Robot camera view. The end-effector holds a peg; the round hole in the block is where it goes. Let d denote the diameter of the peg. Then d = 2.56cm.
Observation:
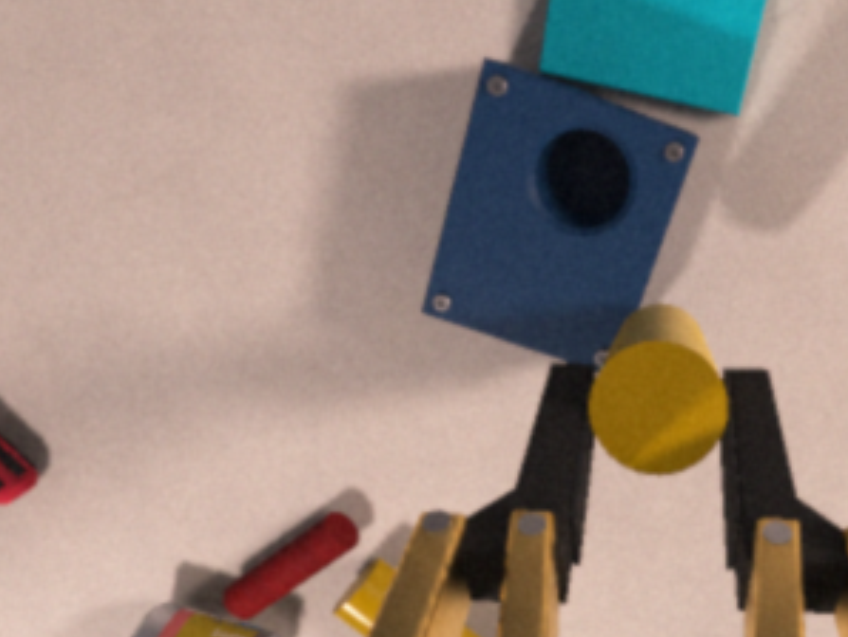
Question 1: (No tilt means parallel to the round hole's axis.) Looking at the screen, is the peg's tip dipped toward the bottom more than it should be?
Yes
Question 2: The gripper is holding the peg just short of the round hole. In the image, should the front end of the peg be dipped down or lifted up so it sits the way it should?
up
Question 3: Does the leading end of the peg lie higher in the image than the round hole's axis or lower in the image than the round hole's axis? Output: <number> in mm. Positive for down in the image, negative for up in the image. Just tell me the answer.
45.4
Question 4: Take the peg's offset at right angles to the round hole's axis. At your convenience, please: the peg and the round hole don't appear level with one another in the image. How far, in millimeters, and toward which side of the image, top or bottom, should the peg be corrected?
Toward the top, 45.4 mm
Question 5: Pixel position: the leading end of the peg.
[660, 348]
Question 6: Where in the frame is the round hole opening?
[581, 180]
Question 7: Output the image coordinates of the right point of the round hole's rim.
[630, 180]
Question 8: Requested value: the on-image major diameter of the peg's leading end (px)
89 px
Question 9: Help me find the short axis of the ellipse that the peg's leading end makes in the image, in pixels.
88 px
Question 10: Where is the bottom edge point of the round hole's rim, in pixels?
[583, 229]
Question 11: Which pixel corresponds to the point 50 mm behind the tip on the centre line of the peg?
[659, 378]
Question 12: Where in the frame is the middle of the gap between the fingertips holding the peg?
[658, 391]
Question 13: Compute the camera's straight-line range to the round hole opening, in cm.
22.8 cm
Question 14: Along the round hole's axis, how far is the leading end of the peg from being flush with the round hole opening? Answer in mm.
Unclear from nearly end-on: about 0 to 18 mm. A side view would help.
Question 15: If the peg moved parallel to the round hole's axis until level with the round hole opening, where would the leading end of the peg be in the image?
[660, 338]
